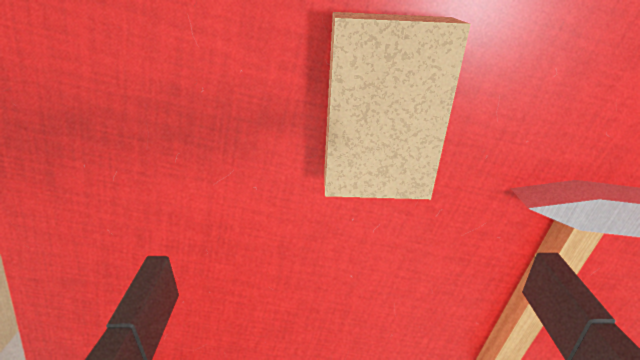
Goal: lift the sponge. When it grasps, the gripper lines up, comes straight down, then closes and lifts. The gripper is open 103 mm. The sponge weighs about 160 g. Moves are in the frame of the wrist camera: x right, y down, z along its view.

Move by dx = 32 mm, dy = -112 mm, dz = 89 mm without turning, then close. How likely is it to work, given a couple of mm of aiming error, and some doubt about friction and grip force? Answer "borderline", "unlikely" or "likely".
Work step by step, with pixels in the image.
Open fingertips: (300, 22) and (492, 21)
Their height above the table: 12 mm
Way in: clear.
The fingers overlap it by 17 mm from their tips.
Width at the pads: 67 mm
Once gripped, the pads press on it head-on.
Weight: about 160 g
Center of mass: (384, 111), 50 mm horizontally from the middle of where it's gripped
The pads can hold that.
Answer: likely

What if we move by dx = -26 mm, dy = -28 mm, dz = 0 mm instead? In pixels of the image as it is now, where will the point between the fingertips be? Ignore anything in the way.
(263, 179)

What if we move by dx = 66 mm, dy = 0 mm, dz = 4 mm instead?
(569, 271)
